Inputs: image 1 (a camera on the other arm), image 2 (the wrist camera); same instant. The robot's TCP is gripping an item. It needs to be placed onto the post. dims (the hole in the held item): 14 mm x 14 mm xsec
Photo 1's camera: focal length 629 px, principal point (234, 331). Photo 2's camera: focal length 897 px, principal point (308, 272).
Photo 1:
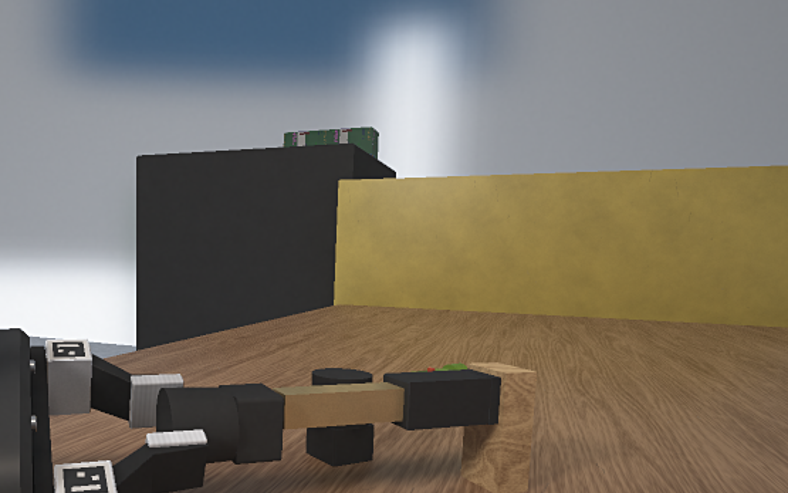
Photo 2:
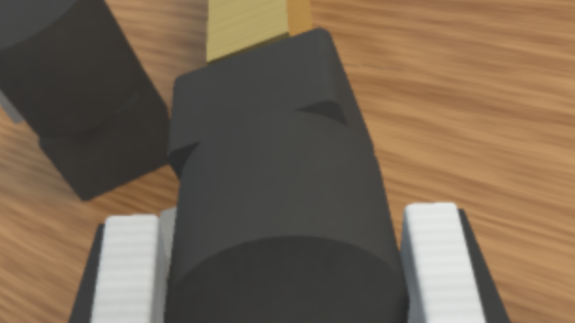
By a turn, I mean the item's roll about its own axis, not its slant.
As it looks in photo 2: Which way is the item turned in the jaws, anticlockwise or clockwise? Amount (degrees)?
Anticlockwise, 19 degrees
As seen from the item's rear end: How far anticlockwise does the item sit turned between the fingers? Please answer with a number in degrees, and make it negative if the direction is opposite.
19
